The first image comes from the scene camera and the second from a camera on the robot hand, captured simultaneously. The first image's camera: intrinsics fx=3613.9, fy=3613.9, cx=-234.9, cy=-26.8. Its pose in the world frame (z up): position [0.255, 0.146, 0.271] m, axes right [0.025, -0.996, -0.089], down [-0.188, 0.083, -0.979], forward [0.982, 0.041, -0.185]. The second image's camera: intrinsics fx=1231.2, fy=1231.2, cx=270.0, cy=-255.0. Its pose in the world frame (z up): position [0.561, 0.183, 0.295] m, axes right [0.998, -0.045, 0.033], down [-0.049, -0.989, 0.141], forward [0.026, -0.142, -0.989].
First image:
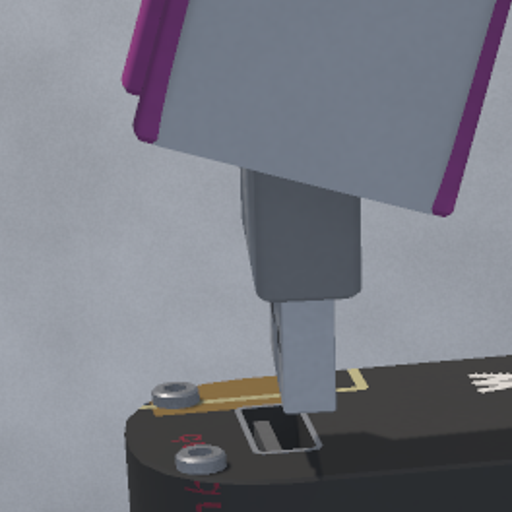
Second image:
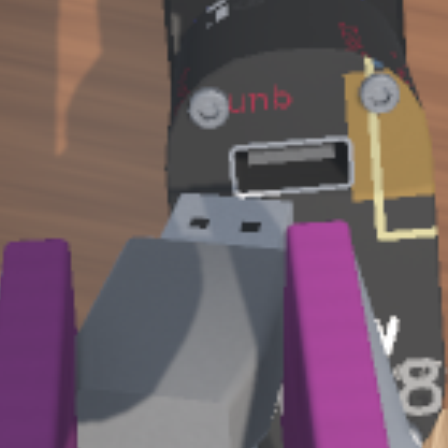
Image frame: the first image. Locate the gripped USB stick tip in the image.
[303, 379]

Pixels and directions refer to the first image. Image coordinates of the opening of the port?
[277, 428]

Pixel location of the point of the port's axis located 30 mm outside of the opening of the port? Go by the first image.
[256, 100]

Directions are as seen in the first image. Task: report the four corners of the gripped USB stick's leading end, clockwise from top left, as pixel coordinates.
[270, 347], [321, 344], [336, 413], [283, 415]

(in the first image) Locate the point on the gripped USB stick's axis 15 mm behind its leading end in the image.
[299, 226]

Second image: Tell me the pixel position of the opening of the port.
[292, 166]

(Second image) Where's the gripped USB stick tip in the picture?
[237, 215]

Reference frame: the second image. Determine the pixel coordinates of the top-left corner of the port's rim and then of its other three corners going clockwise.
[233, 150], [347, 140], [350, 183], [237, 193]

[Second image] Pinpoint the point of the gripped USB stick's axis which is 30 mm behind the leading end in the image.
[161, 410]

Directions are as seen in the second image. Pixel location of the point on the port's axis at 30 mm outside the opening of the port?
[309, 333]

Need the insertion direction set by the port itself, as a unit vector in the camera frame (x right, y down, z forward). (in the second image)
[-0.03, -0.14, 0.99]

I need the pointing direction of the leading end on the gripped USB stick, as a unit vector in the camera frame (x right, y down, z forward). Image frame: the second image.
[0.18, -0.16, 0.97]

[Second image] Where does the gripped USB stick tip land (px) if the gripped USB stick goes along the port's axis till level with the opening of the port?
[236, 186]

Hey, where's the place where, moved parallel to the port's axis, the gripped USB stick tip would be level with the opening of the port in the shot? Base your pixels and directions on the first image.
[307, 448]

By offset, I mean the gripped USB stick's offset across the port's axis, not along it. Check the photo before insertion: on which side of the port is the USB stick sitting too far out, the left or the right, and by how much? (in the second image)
The left, 6.2 mm

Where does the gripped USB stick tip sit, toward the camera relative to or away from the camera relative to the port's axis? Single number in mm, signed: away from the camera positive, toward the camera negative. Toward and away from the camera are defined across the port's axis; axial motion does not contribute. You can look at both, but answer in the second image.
1.8

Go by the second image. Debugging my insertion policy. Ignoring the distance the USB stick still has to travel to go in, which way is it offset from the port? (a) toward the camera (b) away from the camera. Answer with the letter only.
b

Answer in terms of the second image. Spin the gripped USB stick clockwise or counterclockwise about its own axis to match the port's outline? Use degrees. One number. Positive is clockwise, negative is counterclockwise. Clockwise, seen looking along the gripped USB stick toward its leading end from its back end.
-3

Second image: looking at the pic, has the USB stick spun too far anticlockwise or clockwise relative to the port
clockwise

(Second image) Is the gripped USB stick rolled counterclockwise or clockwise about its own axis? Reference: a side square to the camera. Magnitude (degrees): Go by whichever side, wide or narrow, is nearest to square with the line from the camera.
Counterclockwise, 21°

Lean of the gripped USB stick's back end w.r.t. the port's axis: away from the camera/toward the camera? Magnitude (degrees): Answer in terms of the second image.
Away, 1°

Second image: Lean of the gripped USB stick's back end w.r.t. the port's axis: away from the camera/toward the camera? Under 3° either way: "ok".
ok

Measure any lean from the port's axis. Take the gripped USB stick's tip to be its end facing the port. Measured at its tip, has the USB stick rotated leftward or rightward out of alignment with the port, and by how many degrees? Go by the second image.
Rightward, 12°

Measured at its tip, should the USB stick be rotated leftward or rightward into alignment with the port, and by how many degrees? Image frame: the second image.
Leftward, 12°

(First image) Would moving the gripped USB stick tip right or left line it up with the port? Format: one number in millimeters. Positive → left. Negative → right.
2.5
